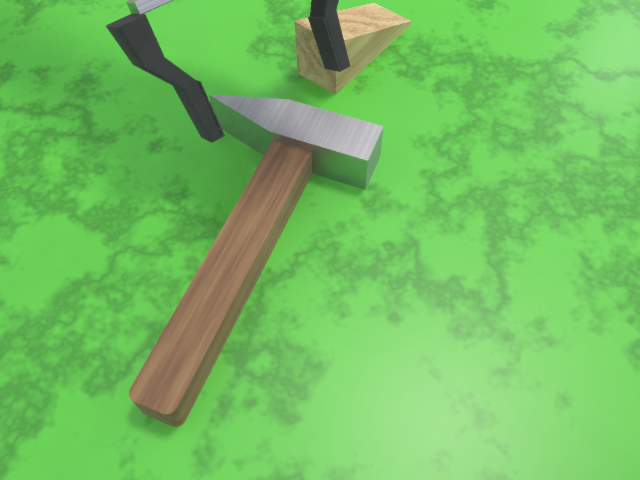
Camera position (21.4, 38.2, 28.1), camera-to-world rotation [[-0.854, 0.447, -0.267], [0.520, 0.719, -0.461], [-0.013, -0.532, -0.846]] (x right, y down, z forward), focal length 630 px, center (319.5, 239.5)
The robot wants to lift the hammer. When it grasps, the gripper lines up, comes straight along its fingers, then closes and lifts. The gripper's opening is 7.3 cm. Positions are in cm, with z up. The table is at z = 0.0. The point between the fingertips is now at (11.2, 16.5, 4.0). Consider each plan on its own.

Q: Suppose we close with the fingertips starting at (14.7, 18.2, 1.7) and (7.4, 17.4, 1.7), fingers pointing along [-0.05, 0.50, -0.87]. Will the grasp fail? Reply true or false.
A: true

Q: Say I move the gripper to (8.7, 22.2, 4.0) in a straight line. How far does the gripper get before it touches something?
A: All the way

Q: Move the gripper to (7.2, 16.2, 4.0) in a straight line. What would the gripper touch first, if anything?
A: Nothing
